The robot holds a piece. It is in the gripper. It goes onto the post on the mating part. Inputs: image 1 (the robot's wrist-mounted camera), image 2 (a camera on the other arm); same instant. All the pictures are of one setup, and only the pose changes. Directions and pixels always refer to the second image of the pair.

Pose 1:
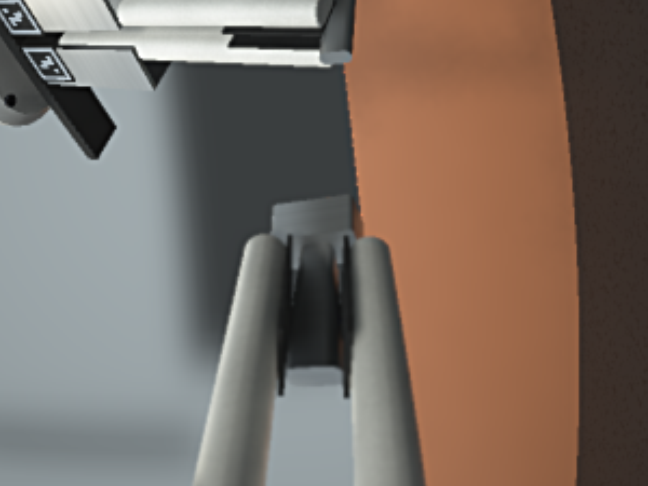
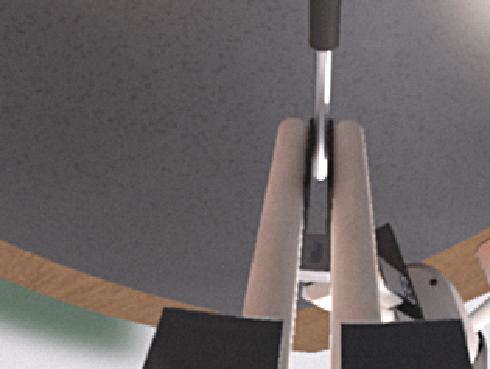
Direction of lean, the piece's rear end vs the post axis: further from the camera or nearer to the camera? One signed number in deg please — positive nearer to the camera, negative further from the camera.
-4
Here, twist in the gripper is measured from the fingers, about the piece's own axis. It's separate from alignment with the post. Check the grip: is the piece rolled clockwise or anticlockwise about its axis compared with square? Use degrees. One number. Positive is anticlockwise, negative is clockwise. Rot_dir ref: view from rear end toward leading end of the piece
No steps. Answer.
+16
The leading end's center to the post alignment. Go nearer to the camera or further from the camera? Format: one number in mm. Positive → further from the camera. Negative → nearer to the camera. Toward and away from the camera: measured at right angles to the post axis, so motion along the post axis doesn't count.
0

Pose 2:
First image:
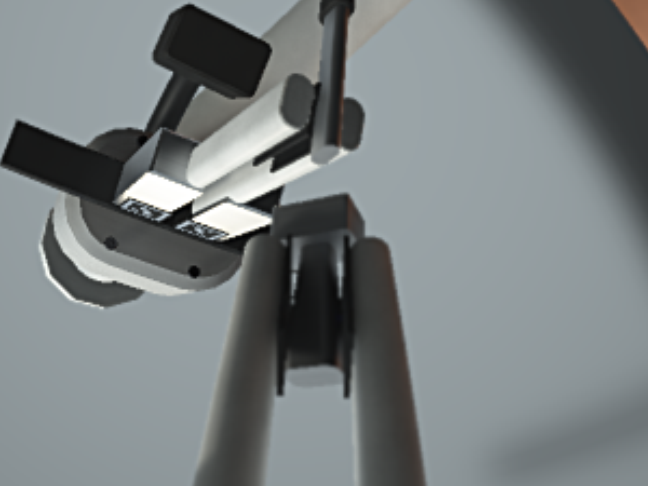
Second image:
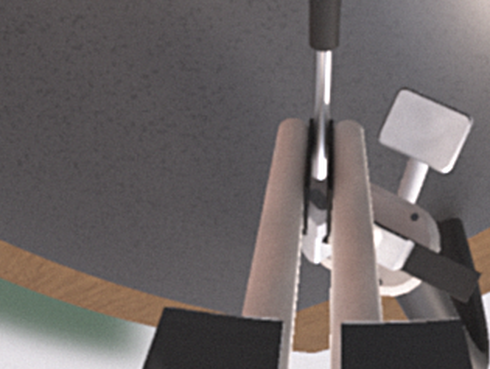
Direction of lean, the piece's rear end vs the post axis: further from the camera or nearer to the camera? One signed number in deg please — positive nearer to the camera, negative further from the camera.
-6
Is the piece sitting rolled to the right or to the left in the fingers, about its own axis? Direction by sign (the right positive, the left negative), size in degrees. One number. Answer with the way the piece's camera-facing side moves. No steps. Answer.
-21
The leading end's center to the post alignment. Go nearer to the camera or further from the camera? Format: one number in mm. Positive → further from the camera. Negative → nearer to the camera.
0
